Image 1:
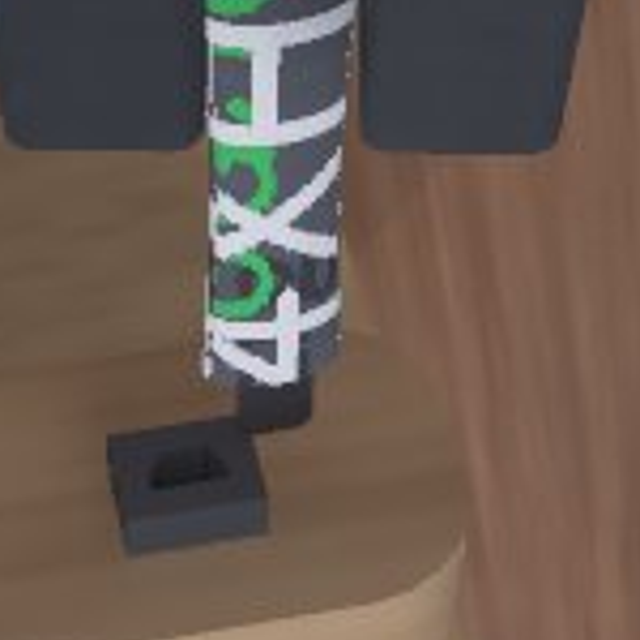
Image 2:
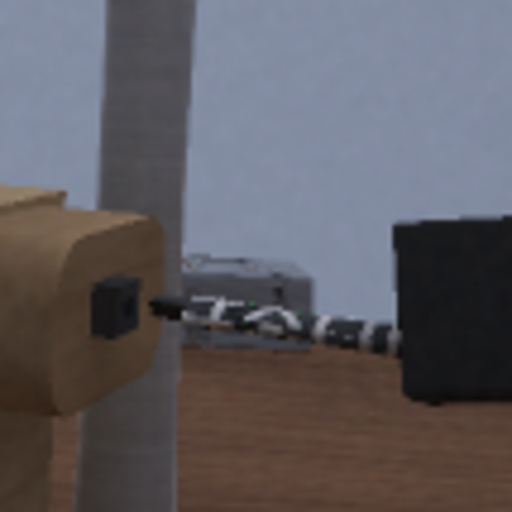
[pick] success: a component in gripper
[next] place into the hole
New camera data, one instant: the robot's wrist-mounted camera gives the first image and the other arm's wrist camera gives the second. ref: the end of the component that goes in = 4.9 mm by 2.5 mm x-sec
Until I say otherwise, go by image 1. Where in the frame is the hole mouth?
(186, 466)
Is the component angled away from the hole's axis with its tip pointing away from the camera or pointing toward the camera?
toward
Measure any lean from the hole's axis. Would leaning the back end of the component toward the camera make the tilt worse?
No
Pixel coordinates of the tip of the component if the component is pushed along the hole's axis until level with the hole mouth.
(268, 473)
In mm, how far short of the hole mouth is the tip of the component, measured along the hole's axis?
5 mm
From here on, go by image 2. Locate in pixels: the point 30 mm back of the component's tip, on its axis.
(381, 338)
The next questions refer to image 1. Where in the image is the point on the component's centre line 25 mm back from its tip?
(277, 73)
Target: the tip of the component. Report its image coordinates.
(270, 420)
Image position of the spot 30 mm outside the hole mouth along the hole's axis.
(176, 77)
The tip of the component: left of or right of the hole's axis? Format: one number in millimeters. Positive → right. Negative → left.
5
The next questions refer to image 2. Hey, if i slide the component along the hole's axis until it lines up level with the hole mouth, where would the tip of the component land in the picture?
(117, 301)
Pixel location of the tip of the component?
(153, 305)
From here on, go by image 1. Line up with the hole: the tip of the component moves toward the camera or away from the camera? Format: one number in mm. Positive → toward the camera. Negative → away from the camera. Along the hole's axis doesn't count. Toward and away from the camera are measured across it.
-1
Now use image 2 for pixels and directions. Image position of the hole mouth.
(128, 308)
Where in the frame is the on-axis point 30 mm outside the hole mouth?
(349, 332)
